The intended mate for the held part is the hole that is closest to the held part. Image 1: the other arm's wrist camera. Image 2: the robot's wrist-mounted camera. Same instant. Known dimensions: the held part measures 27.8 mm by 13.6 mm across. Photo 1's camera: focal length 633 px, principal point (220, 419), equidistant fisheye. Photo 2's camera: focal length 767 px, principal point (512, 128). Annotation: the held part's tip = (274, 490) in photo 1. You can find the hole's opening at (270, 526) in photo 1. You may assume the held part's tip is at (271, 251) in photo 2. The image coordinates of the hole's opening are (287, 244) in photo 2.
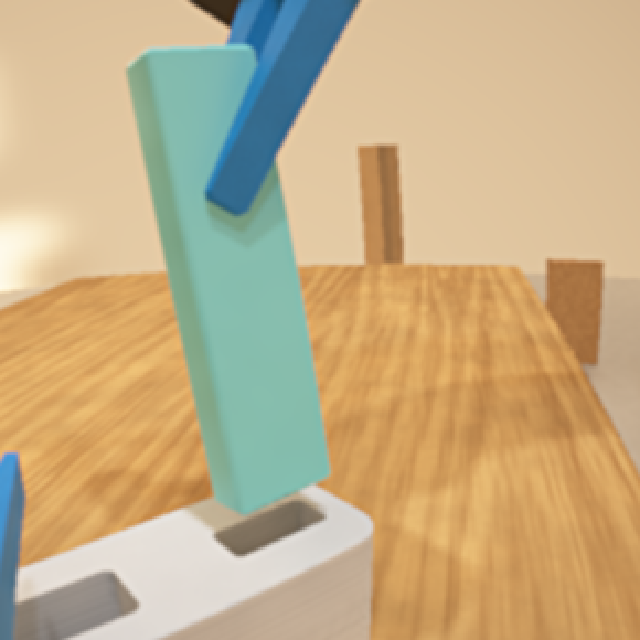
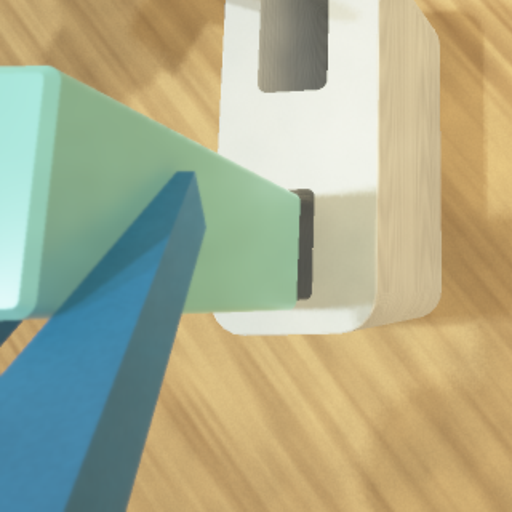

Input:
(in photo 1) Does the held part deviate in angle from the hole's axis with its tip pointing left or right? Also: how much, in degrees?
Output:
5 degrees right

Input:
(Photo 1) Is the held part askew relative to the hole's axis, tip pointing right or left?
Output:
right

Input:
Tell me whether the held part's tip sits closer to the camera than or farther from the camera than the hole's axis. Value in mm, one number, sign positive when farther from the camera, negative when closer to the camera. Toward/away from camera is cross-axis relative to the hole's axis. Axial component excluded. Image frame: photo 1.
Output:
1.3

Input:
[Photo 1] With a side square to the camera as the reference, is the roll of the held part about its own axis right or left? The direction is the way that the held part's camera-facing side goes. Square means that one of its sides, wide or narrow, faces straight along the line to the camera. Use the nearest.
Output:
right

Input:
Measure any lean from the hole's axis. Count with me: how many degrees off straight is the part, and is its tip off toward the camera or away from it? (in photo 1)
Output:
6 degrees, toward the camera.
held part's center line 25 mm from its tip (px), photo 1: (256, 394)
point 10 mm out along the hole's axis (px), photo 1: (267, 492)
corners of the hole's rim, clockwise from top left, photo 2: (263, 190), (314, 188), (311, 300), (259, 301)
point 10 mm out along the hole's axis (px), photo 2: (270, 242)
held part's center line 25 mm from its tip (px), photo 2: (236, 244)
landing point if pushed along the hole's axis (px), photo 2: (287, 253)
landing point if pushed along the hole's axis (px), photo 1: (276, 523)
